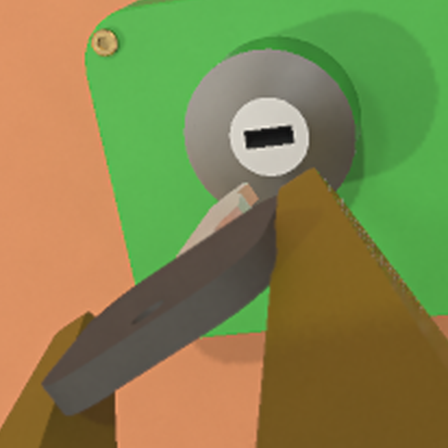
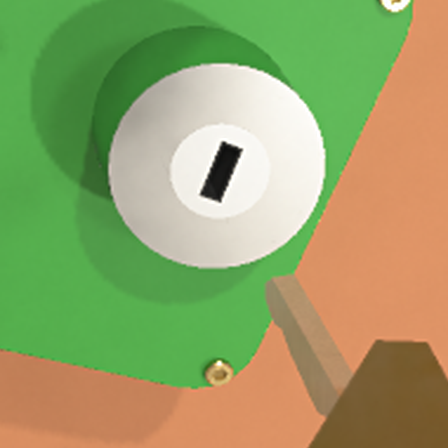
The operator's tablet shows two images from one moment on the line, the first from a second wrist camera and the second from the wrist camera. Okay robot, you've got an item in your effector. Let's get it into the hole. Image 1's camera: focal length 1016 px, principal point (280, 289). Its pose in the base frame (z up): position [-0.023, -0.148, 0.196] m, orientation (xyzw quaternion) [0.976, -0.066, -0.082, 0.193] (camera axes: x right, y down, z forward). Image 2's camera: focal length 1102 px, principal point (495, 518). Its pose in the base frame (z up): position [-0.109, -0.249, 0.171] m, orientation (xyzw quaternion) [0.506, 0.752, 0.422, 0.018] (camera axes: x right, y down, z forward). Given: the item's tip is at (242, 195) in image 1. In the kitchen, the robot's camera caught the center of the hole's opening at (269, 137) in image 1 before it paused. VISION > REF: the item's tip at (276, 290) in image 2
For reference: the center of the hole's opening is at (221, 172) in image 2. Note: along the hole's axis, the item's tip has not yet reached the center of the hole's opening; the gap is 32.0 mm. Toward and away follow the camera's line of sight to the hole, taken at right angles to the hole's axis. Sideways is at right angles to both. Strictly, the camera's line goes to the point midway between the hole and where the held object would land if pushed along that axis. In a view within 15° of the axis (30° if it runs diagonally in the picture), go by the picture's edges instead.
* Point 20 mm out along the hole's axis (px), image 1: (251, 168)
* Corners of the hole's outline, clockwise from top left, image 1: (243, 131), (292, 124), (295, 143), (246, 149)
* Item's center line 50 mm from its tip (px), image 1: (167, 312)
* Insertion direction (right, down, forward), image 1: [0.13, -0.39, 0.91]
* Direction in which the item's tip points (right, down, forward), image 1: [0.12, -0.33, 0.94]
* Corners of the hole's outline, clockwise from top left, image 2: (221, 140), (243, 148), (220, 202), (198, 195)
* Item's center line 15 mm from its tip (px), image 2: (316, 362)
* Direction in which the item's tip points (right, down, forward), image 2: [-0.43, -0.68, 0.59]
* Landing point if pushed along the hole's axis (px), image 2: (215, 173)
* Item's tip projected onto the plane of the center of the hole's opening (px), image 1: (272, 140)
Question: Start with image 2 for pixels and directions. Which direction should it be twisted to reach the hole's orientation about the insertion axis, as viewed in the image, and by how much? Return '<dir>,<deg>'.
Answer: clockwise,26
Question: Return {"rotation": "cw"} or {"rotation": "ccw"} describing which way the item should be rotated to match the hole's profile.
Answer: {"rotation": "cw"}
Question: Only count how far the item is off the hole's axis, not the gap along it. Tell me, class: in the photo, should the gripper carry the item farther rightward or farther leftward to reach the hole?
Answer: It should carry it farther rightward.
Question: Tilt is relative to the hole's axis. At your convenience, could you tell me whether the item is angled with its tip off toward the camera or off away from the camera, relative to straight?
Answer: Toward
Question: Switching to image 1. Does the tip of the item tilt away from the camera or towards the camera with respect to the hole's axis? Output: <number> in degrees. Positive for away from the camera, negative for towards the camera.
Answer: 4
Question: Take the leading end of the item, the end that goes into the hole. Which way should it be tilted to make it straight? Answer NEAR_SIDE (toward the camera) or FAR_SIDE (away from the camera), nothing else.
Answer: NEAR_SIDE
